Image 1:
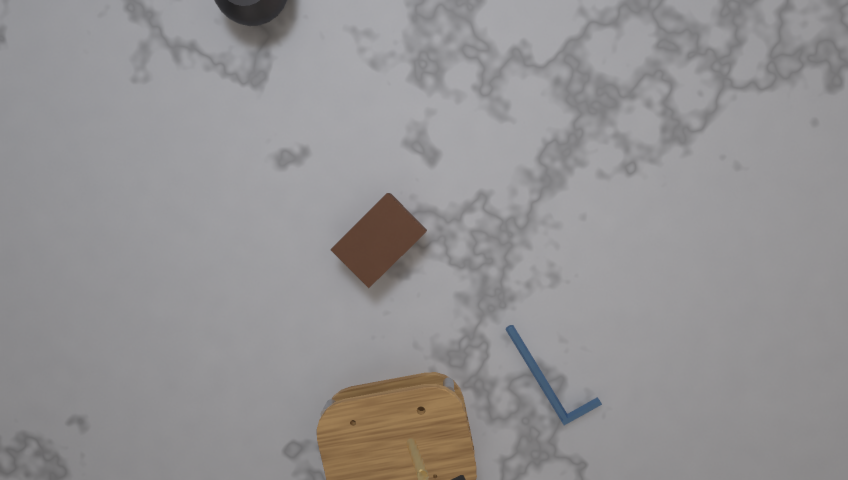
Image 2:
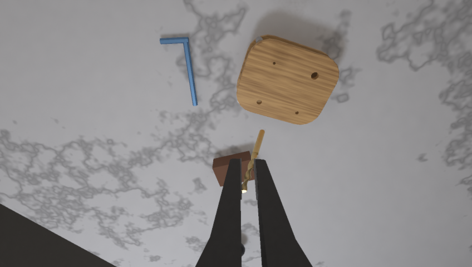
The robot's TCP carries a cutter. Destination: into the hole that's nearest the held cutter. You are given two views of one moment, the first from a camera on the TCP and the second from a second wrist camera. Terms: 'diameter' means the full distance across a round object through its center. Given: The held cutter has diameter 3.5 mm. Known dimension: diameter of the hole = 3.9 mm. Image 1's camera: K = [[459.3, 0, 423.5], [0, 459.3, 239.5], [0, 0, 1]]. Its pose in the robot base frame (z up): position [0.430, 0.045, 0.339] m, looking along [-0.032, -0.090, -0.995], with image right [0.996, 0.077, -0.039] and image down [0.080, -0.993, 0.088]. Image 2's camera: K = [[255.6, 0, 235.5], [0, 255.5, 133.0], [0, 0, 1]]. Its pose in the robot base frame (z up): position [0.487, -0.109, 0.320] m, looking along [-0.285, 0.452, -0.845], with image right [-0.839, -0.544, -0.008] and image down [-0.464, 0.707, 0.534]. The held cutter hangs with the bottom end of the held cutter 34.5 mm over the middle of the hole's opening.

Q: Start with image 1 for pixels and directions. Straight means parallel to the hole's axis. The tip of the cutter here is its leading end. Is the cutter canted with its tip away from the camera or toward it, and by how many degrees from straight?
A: Tip away from the camera, 8°
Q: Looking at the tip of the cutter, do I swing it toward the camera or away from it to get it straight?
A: Toward
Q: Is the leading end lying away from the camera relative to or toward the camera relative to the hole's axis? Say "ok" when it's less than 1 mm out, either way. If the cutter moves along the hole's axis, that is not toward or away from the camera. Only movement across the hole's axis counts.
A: toward
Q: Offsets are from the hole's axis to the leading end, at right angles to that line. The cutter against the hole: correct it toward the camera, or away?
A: away
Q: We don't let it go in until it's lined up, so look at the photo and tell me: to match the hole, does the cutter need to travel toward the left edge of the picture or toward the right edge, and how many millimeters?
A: Toward the right edge, 2.5 mm
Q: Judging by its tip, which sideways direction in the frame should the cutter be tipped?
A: Right
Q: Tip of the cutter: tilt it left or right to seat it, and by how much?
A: Right by 11°
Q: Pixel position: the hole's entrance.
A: (421, 410)
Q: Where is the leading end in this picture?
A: (411, 442)
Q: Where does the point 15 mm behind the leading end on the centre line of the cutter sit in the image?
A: (417, 461)
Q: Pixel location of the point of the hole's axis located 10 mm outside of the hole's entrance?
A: (420, 421)
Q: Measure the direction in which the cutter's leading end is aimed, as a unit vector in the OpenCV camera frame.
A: [-0.17, 0.03, 0.98]
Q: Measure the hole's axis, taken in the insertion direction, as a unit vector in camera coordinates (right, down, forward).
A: [0.04, -0.09, 1.00]
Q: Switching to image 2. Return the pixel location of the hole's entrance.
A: (259, 102)
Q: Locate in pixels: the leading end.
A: (262, 131)
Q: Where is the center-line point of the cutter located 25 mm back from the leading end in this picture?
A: (255, 154)
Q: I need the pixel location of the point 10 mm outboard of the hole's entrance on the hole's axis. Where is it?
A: (260, 108)
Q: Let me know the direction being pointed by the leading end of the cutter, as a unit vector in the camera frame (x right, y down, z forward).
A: [0.25, -0.52, 0.82]
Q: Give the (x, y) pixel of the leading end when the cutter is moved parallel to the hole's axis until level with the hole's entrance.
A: (258, 107)
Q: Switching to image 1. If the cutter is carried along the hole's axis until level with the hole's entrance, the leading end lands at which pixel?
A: (416, 401)
